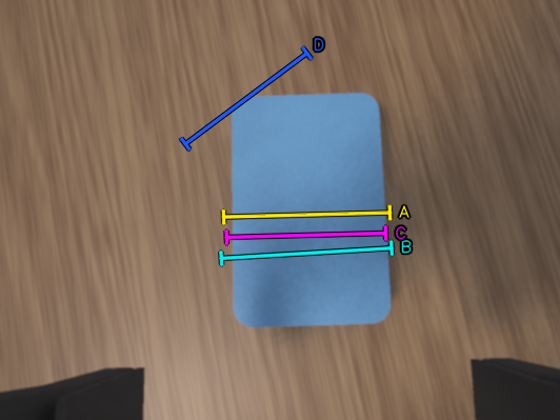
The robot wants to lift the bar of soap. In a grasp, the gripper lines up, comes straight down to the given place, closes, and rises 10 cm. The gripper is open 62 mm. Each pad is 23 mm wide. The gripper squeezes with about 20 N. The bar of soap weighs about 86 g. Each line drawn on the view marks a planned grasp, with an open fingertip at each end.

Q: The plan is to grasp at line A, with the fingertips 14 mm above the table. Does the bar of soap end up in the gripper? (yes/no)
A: yes
